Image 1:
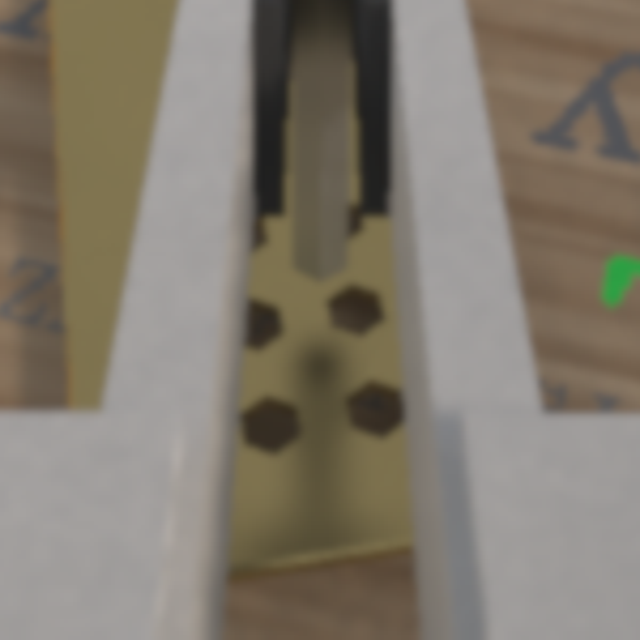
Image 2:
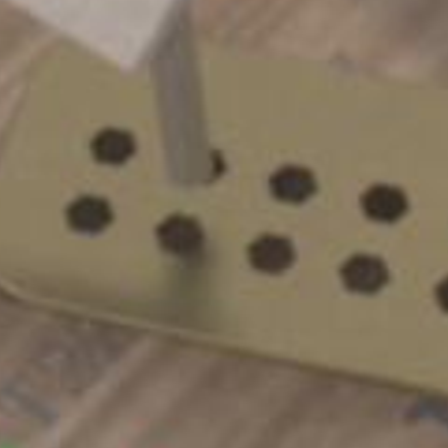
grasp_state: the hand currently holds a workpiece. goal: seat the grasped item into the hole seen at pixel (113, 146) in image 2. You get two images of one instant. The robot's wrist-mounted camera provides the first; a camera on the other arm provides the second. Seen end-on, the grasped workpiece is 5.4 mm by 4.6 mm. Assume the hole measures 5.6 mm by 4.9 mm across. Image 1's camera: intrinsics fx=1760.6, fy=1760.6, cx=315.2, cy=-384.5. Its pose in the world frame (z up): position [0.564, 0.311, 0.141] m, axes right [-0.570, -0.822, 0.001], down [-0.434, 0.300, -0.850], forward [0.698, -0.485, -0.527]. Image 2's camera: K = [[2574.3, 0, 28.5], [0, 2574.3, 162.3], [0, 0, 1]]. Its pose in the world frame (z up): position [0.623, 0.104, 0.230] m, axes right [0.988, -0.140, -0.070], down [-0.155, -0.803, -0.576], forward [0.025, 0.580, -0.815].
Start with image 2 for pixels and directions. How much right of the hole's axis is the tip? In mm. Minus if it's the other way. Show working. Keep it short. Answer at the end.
Tip at (190, 171), hole at (113, 146)
Gap along the axis ≈ 7.1 mm
Pushed straight in, it lands at (191, 210)
Its miss has a component of 74.7 px right
Scale that way ≈ 9.48 px/mm
Offset = 74.7 / 9.48 = 7.9 mm
Final answer: 7.9

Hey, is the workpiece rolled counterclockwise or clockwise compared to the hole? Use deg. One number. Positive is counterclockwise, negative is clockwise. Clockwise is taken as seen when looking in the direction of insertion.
-10

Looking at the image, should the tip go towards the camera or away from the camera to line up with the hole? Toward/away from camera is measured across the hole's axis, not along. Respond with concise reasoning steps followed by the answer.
Image 2: tip at (190, 171), hole at (113, 146)
Image 1: tip at (320, 257), hole at (270, 425)
Let g be the gap along the axis, d the offset away from image 2's camera, and s the offset to the right in image 2
s ≈ 7.9 mm
In image 2 it looks -3.2 mm out along the axis: 0.58 g + 0.81 d - 0.02 s = -3.2
In image 1 it looks 13.0 mm out along the axis: 0.55 g - 0.36 d + 0.75 s = 13.0
Solving: g = 7.1 mm, d = -8.8 mm
Final answer: Away

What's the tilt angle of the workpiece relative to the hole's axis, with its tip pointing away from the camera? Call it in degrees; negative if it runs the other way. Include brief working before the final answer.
Tip at (190, 171)
20 mm back along its center line: (172, 47)
If it were straight, that would be at (186, 52)
The difference has a component of 5.5 px away from the camera
At about 8.25 px/mm, that's 5.5 / 8.25 = 0.7 mm
Its back end leans asin(0.7 / 20) = 2° that way, so its tip points towards the camera
Final answer: -2

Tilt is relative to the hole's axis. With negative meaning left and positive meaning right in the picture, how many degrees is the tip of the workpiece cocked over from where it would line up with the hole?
4°

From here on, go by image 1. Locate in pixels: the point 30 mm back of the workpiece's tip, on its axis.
(321, 24)

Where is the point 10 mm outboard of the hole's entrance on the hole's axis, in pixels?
(268, 349)

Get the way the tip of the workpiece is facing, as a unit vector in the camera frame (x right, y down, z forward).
[0.00, 0.81, 0.59]

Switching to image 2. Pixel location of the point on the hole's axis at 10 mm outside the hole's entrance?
(109, 90)

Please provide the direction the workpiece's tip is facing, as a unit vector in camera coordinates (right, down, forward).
[0.14, 0.60, 0.79]

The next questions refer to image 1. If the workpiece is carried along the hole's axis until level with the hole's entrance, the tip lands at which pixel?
(320, 310)
